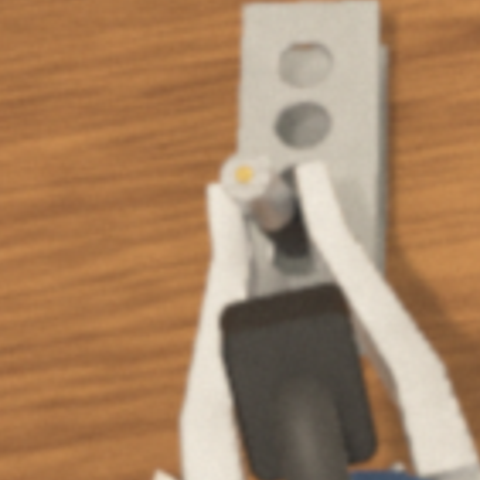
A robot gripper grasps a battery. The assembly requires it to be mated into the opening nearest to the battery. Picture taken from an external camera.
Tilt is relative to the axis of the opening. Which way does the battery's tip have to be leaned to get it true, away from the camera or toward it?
Toward
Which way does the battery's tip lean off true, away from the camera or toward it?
Away
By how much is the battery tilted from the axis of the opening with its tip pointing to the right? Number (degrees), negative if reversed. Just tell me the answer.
11
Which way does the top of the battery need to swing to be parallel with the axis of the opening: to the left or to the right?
right
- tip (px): (297, 236)
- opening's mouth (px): (299, 250)
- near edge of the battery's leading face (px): (304, 258)
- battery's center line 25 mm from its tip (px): (272, 207)
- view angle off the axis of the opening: 31 degrees
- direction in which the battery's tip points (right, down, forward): [0.18, 0.21, 0.96]
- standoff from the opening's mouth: 10.2 mm
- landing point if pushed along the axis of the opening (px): (302, 253)
